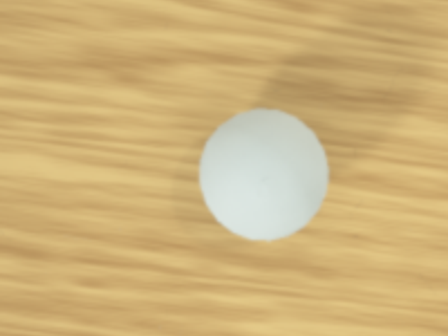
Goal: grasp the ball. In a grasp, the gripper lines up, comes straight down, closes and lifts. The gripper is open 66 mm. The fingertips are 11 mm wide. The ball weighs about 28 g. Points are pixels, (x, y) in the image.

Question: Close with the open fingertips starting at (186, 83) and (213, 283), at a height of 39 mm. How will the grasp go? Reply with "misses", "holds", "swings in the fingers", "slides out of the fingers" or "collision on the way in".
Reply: misses
